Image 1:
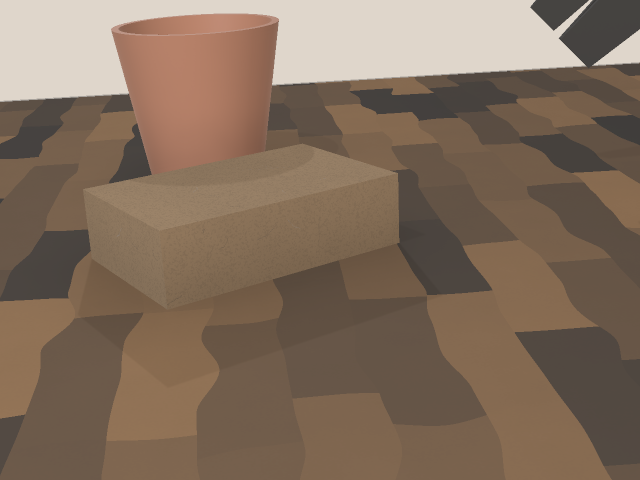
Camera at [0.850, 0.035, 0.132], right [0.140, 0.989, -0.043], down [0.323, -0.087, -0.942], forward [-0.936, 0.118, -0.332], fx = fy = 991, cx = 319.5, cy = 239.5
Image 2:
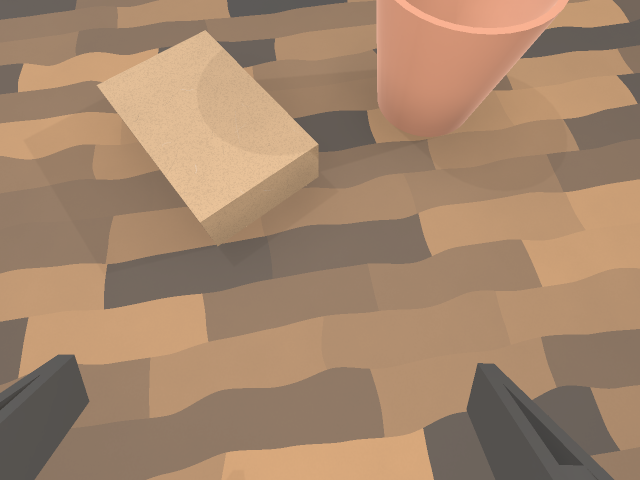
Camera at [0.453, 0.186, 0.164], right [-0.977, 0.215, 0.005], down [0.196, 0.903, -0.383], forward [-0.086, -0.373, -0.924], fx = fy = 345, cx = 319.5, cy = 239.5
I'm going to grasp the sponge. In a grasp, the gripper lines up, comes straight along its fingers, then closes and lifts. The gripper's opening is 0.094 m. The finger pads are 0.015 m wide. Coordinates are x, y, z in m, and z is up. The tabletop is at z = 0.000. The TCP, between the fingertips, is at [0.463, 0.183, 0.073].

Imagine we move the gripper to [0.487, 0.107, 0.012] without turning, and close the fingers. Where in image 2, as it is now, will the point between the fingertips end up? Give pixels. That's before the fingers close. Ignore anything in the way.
[213, 227]

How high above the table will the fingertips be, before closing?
0.012 m

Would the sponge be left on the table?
Yes

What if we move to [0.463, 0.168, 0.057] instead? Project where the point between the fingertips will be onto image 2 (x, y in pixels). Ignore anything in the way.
[274, 328]
